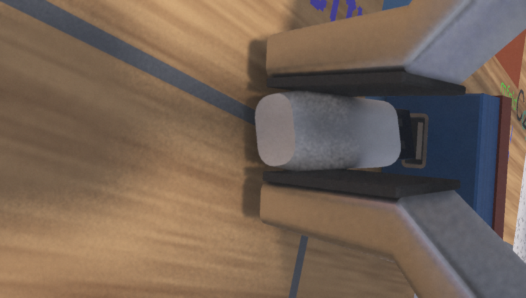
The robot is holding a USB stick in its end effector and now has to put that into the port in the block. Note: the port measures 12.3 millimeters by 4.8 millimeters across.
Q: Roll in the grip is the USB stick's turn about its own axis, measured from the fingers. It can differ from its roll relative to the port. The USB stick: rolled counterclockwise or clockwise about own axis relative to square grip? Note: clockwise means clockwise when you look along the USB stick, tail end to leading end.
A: counterclockwise
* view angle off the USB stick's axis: 27°
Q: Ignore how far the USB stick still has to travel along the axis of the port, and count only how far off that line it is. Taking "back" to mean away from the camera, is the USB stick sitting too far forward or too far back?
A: too far forward
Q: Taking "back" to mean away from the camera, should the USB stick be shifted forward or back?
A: back
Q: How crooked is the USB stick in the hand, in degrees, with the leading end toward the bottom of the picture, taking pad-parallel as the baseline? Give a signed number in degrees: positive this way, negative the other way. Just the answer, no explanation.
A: 0
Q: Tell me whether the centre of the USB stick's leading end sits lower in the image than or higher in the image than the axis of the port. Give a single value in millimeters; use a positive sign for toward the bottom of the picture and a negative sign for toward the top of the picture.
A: -1.2
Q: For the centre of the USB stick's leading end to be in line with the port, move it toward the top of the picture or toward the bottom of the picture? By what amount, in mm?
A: 1.2 mm down
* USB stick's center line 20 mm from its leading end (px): (361, 133)
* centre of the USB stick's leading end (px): (404, 135)
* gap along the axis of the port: 8.6 mm
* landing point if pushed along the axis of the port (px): (418, 136)
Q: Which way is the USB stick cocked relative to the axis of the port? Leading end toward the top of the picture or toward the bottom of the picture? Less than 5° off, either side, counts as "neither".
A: neither
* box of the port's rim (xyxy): [404, 116, 425, 165]
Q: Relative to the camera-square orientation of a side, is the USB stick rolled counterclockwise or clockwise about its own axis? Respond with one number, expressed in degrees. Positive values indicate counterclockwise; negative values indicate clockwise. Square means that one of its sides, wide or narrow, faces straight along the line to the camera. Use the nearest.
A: 10
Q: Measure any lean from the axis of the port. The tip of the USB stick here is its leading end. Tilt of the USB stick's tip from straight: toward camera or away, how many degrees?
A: Toward, 2°
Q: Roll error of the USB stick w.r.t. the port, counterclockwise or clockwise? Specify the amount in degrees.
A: 10° counterclockwise
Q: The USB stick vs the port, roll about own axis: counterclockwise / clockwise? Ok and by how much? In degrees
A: 10° counterclockwise
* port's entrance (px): (414, 140)
